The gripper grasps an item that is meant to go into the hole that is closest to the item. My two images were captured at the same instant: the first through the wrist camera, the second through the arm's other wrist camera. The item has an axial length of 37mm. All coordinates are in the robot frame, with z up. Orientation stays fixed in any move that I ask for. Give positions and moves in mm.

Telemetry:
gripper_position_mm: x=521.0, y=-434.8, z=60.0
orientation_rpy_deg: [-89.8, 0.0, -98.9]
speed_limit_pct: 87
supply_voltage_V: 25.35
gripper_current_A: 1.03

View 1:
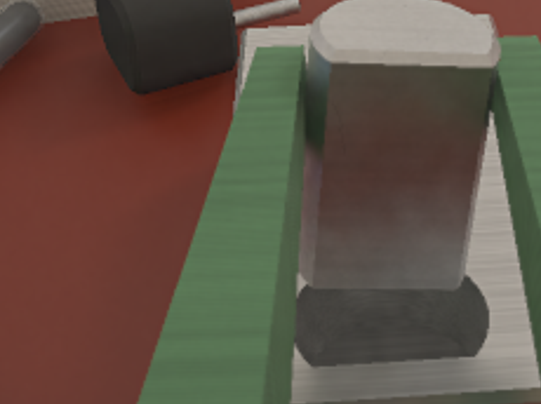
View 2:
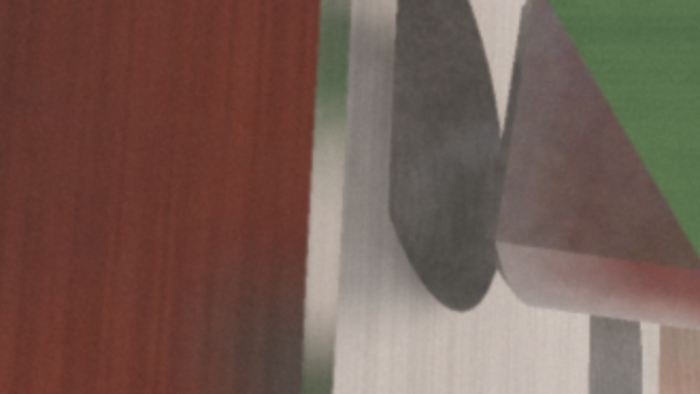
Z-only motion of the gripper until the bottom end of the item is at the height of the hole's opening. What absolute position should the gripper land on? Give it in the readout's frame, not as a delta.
x=521.0, y=-434.8, z=55.7
